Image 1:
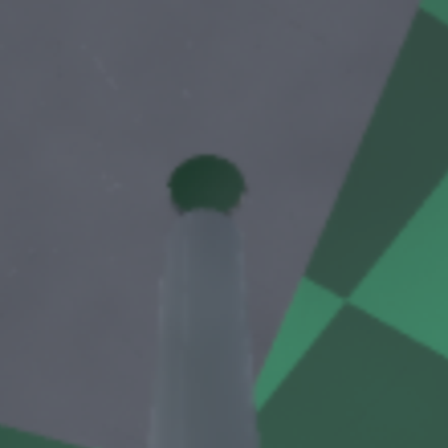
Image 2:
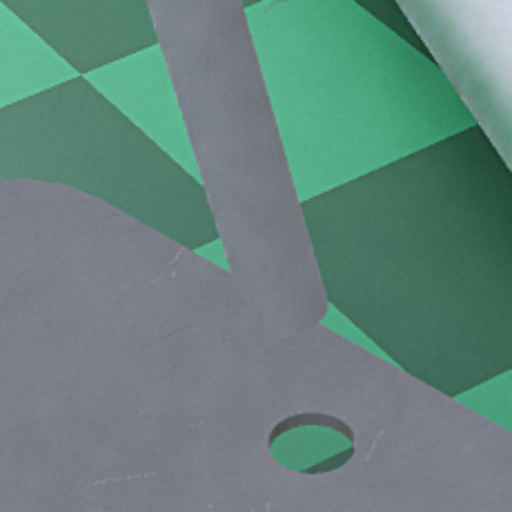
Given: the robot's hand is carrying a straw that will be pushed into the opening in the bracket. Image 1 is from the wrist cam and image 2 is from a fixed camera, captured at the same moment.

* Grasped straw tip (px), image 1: [203, 246]
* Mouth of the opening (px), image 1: [206, 189]
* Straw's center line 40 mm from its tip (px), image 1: [203, 384]
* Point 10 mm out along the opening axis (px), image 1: [208, 234]
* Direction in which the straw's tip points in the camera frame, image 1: [0.00, -0.29, 0.96]
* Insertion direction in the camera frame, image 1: [-0.01, -0.51, 0.86]
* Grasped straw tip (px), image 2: [287, 312]
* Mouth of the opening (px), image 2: [312, 442]
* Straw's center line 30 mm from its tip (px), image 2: [206, 41]
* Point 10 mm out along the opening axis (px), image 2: [312, 366]
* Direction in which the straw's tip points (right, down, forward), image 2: [0.28, 0.77, 0.58]
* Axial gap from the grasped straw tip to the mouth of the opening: 17 mm
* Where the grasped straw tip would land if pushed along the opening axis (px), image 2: [288, 440]
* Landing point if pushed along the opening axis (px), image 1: [201, 171]
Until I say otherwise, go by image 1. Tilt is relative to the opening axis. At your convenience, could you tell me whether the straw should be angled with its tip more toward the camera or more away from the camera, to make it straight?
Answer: Toward
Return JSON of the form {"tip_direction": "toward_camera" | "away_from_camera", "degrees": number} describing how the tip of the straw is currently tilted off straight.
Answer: {"tip_direction": "away_from_camera", "degrees": 14}
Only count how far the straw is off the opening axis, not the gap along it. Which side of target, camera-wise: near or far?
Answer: Near.
